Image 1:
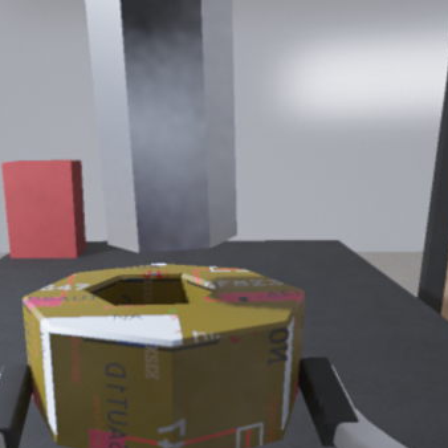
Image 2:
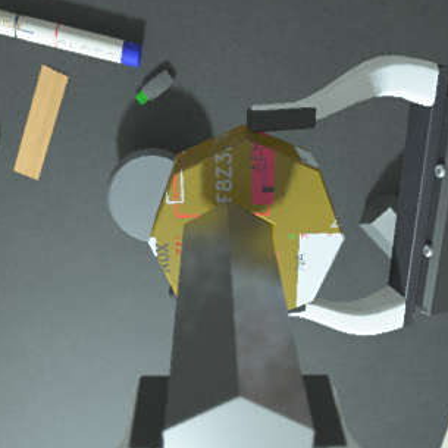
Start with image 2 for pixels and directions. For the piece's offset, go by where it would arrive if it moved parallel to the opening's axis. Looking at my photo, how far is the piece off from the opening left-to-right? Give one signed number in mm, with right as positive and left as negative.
-2 mm

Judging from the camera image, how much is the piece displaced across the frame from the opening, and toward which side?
2 mm toward the left

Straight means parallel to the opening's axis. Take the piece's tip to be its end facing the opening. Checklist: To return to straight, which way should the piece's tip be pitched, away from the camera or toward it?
The tip should be pitched 3° away from the camera.

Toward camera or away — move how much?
6 mm away from the camera.
